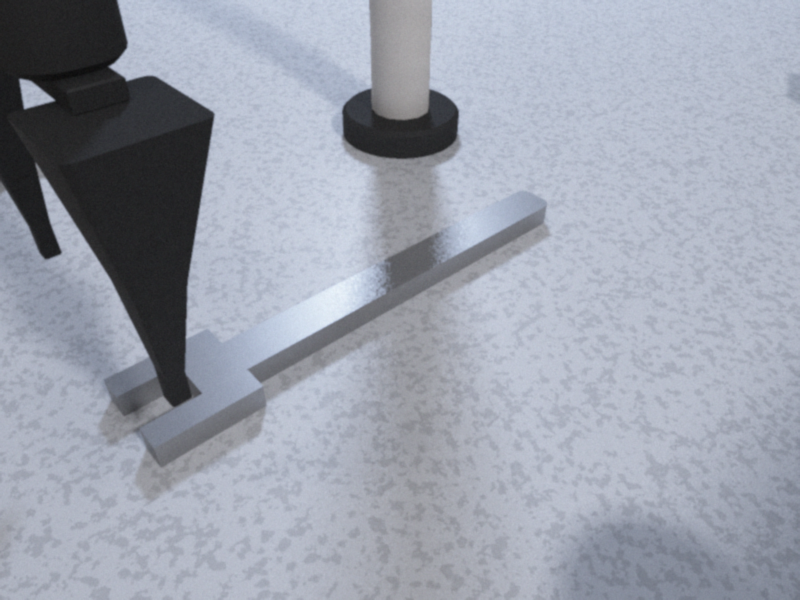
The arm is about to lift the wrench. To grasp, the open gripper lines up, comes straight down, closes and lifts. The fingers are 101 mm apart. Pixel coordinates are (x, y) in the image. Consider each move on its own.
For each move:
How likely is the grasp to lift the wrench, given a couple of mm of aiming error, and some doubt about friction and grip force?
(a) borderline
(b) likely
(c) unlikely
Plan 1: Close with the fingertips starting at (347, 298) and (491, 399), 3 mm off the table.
c
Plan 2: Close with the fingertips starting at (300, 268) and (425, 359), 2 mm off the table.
b
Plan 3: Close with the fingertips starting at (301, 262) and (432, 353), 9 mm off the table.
b
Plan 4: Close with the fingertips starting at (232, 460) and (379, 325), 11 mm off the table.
c
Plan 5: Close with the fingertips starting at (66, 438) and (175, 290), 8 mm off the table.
c
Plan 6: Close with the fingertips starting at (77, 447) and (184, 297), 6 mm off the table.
c
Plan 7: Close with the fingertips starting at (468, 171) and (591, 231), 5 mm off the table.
c
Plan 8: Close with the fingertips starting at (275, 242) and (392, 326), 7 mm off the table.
b
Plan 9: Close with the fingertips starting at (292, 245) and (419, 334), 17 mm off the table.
c
